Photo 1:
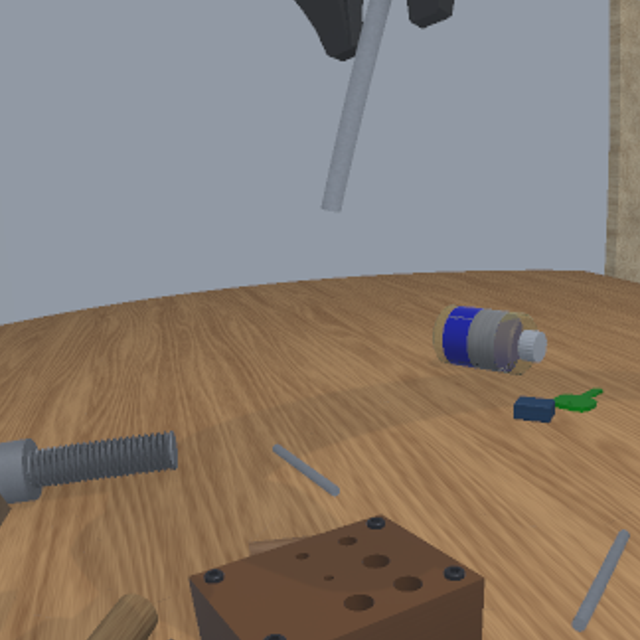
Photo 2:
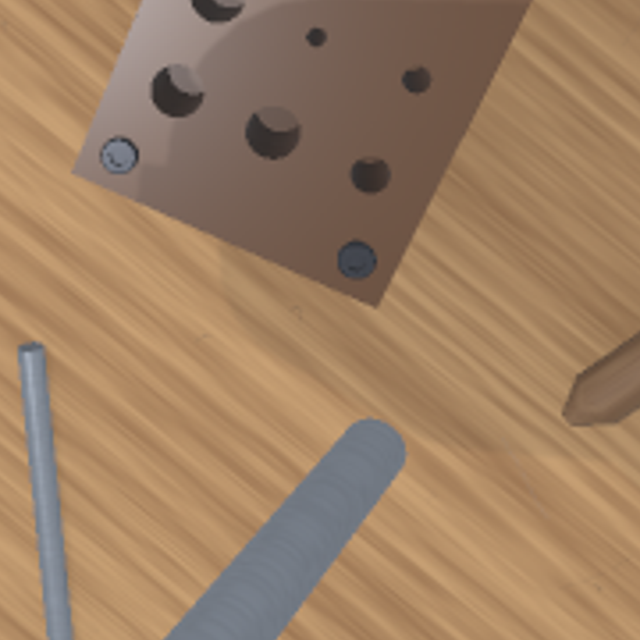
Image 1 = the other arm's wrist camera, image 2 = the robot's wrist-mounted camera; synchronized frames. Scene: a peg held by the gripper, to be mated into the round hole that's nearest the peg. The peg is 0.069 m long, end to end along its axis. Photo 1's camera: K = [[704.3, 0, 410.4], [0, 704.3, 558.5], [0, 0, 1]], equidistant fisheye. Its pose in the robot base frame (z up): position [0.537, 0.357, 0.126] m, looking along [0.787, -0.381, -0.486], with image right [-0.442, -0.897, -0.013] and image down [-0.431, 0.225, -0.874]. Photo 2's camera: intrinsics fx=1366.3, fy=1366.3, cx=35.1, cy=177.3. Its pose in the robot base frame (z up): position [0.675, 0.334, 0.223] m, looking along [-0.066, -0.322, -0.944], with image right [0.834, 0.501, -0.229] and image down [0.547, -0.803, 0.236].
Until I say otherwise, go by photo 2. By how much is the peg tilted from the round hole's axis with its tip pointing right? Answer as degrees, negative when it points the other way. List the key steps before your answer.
Tip at (374, 448)
20 mm back along its center line: (279, 567)
If it were straight, that would be at (376, 586)
The difference has a component of 97.6 px left
At about 16.52 px/mm, that's 97.6 / 16.52 = 5.9 mm
Its tail end leans asin(5.9 / 20) = 17° that way, so its tip points right
So: +17
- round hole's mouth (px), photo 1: (347, 541)
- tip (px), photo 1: (330, 209)
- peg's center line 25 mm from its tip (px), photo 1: (353, 109)
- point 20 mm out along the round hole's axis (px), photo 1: (343, 474)
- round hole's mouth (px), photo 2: (370, 174)
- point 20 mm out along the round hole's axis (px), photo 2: (370, 212)
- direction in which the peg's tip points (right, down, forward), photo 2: [0.51, -0.21, 0.84]
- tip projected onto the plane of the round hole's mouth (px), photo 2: (371, 173)
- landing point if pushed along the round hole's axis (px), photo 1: (346, 541)
